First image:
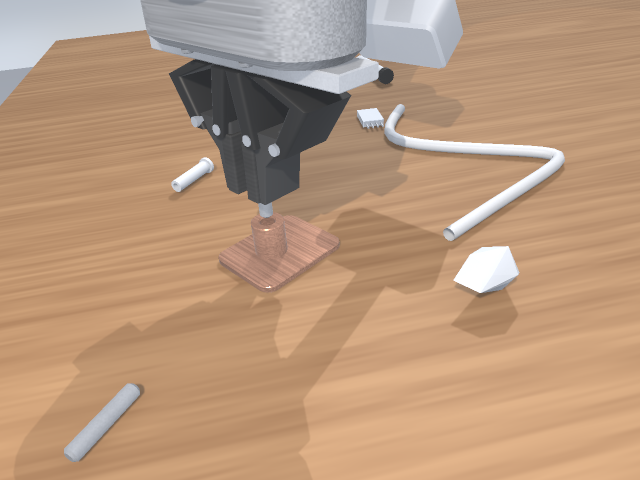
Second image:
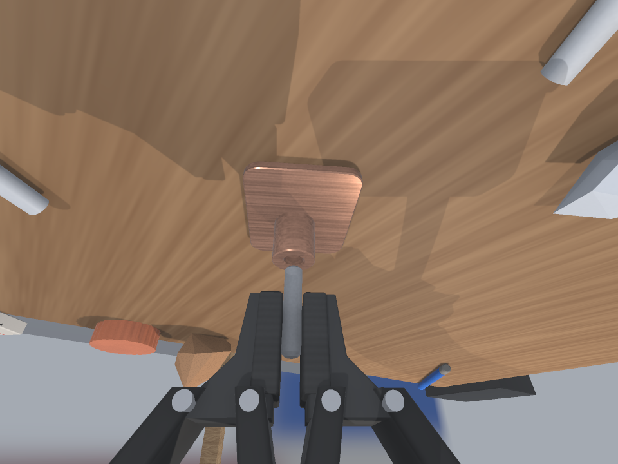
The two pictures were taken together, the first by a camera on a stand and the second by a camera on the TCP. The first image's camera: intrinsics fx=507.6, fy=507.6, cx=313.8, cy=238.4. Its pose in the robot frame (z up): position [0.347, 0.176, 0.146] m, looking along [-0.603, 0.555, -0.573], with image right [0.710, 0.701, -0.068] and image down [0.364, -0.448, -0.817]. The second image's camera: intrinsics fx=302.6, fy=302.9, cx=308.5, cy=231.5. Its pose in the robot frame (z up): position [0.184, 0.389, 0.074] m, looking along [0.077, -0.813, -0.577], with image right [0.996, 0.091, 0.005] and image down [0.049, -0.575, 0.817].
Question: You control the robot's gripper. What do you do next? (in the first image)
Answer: It's lined up and straight, so guide it straight in.
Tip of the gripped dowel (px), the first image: (266, 215)
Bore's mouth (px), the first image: (267, 220)
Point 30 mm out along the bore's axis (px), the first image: (258, 161)
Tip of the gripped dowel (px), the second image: (293, 268)
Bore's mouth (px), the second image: (293, 261)
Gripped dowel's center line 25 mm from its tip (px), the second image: (291, 340)
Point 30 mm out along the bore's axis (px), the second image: (291, 348)
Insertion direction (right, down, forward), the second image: [0.00, -0.82, 0.58]
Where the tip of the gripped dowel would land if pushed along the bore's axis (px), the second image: (293, 261)
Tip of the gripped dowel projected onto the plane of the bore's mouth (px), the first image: (267, 220)
